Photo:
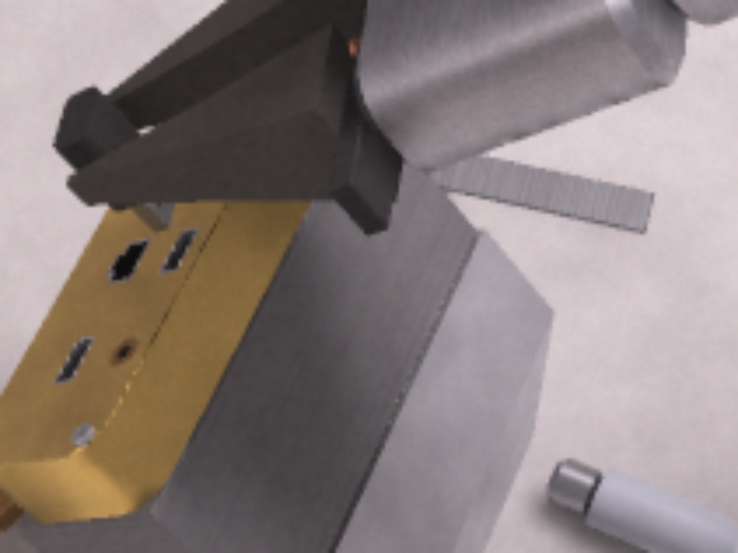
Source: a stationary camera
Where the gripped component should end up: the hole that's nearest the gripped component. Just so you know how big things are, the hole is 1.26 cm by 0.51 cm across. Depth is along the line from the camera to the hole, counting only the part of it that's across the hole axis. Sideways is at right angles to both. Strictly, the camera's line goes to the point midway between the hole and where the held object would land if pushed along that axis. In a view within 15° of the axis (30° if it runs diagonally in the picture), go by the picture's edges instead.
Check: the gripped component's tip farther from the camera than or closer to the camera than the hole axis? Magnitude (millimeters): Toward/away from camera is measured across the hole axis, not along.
2.3 mm farther
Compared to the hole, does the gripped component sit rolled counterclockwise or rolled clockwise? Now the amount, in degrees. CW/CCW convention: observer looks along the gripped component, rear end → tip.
Hard to tell from this view: somewhere between 5.0° counterclockwise and 38.0° counterclockwise. I'd look again from closer, or from another side.
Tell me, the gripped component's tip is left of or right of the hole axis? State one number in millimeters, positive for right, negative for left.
4.0
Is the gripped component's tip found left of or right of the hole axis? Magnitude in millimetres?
4.0 mm right
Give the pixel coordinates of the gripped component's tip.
(166, 213)
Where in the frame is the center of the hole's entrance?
(179, 250)
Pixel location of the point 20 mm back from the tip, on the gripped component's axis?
(116, 160)
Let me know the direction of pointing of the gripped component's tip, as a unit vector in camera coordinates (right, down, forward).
[0.57, 0.61, 0.55]
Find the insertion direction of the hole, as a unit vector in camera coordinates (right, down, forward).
[0.60, 0.65, 0.47]
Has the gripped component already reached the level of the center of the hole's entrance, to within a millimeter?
No
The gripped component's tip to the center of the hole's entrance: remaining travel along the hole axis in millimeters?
8.4 mm
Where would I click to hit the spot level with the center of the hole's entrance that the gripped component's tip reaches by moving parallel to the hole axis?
(188, 236)
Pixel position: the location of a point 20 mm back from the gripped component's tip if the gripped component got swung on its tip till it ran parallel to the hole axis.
(114, 156)
